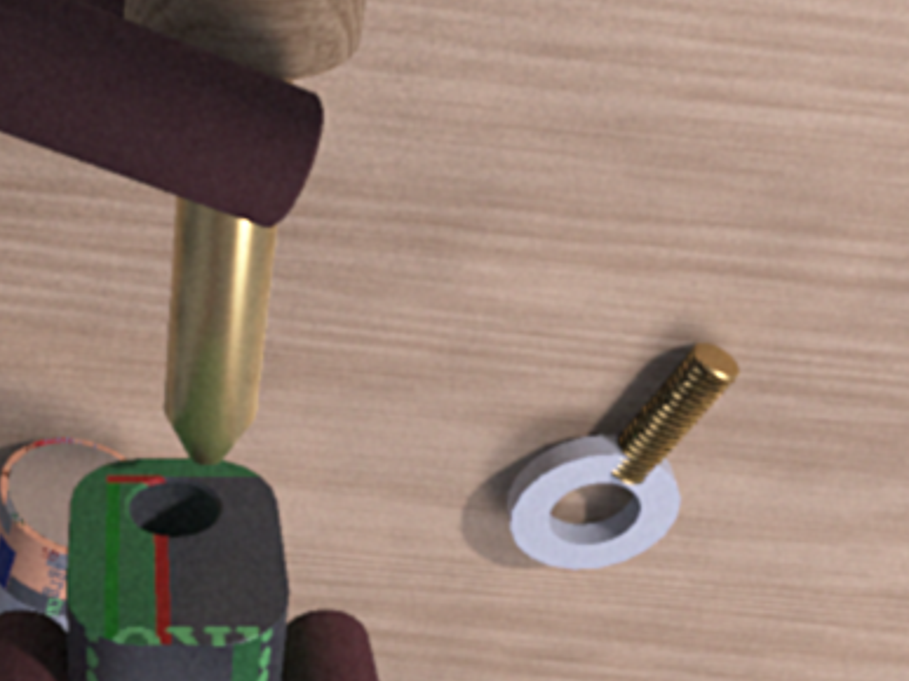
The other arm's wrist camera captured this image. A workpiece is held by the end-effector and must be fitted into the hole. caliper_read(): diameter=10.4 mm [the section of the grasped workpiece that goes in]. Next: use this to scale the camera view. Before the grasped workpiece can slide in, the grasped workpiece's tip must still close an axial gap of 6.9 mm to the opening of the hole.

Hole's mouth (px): (173, 506)
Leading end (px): (206, 453)
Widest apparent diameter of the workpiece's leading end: 37 px
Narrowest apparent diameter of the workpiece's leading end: 23 px
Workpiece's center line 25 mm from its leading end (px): (222, 259)
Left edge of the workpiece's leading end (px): (187, 452)
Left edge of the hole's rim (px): (128, 504)
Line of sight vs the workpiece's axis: 52.7 deg
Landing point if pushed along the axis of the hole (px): (203, 501)
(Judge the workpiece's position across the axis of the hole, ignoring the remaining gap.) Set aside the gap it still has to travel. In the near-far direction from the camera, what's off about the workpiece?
It's too far from the camera.
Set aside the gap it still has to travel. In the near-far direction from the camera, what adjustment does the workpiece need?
Move it nearer the camera.
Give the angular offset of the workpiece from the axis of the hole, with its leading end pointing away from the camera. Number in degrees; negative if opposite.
+1.4
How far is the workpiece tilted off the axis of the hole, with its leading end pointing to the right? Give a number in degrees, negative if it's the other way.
-1.7
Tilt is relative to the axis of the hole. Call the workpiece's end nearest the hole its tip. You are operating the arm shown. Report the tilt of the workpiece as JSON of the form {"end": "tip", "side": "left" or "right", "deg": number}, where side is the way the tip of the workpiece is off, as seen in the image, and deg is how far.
{"end": "tip", "side": "left", "deg": 1.7}
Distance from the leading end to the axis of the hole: 3.8 mm
